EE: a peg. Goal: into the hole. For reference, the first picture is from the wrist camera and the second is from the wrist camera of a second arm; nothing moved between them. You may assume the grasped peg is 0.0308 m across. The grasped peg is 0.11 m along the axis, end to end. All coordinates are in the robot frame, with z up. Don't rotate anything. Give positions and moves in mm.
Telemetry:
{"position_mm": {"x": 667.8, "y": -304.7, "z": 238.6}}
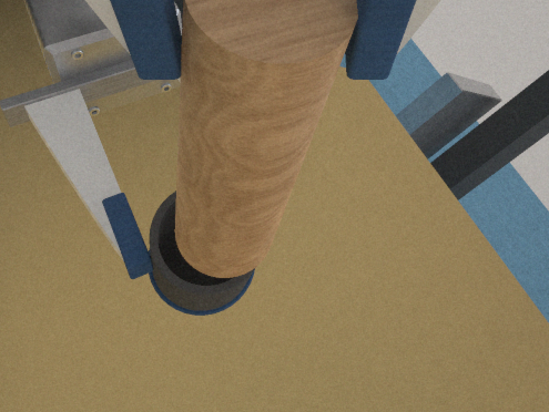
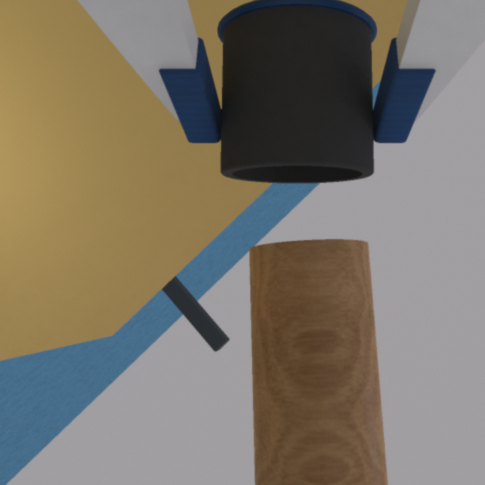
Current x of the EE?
667.8 mm
